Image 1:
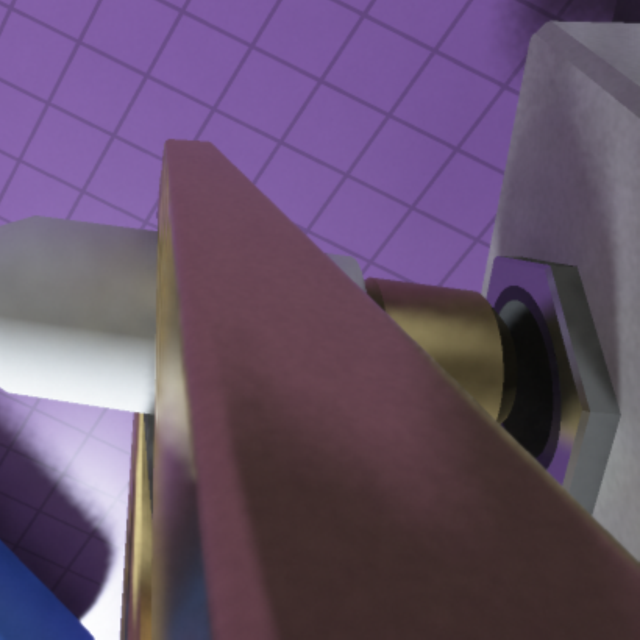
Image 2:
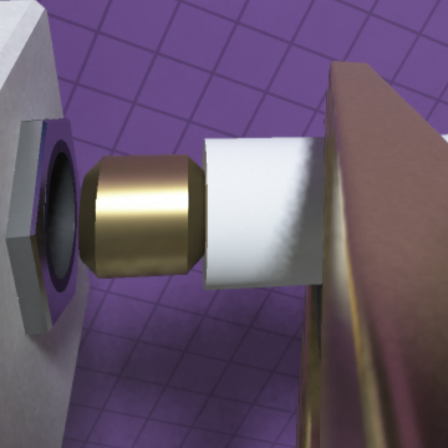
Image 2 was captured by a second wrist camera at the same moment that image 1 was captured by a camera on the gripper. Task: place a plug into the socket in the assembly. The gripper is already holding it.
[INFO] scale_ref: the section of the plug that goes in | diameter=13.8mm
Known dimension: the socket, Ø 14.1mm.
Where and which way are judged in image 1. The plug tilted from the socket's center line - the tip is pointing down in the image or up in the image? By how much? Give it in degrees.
4 degrees down

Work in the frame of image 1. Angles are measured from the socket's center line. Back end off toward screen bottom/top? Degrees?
Toward screen top, 4°

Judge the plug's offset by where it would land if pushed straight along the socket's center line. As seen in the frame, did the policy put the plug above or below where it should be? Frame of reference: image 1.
Above

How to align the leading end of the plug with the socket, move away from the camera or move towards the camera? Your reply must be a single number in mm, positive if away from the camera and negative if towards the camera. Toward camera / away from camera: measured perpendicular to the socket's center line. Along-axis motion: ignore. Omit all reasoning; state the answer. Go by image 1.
0

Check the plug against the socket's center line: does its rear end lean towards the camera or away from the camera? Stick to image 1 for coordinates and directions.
towards
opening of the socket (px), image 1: [520, 377]
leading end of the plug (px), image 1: [494, 368]
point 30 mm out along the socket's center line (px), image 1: [202, 352]
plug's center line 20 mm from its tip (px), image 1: [282, 337]
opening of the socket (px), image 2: [62, 213]
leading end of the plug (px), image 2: [84, 216]
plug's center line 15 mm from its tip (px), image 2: [212, 211]
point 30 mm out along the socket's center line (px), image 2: [315, 189]
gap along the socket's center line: 2 mm
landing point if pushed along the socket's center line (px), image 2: [63, 218]
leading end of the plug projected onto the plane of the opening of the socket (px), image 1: [521, 370]
